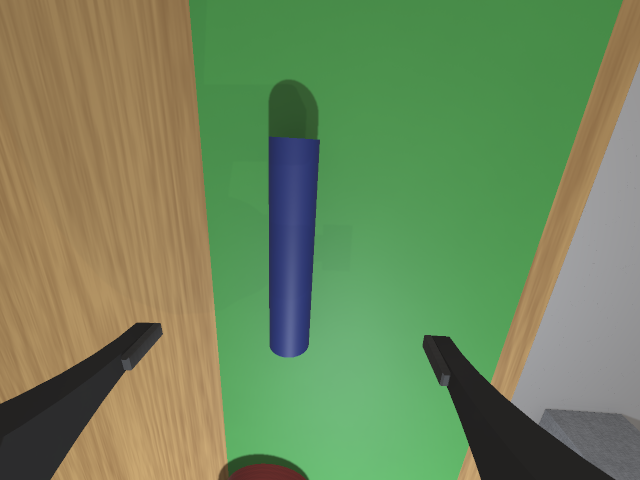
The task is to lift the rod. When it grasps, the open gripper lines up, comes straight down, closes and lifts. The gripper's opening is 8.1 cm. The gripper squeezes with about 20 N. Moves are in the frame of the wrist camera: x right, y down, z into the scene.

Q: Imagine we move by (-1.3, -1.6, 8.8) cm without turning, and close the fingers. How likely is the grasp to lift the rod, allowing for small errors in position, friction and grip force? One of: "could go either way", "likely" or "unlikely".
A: could go either way

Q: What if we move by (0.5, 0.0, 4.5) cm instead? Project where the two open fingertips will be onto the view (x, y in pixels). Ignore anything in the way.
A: (227, 298) and (398, 305)

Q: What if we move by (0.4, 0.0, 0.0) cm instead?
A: (174, 328) and (434, 339)

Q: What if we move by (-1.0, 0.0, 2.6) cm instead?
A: (174, 307) and (373, 316)

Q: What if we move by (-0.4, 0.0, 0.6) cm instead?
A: (159, 322) and (402, 333)
